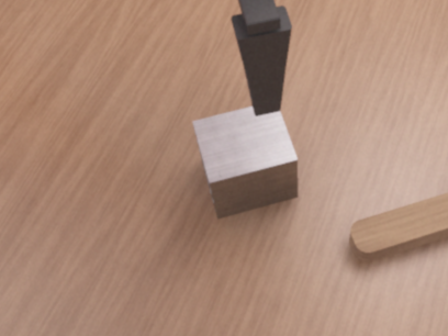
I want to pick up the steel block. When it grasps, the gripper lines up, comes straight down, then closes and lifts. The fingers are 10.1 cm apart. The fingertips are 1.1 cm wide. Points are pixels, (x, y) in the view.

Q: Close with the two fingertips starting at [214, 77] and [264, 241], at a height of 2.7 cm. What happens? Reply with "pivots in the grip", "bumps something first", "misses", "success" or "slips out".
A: success
